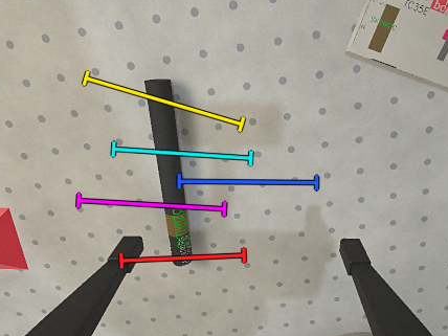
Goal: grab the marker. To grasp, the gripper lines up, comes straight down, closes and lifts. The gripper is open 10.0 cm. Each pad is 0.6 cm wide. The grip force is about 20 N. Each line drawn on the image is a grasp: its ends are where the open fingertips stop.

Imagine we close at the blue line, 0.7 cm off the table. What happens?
A finger hits the marker on the way in.
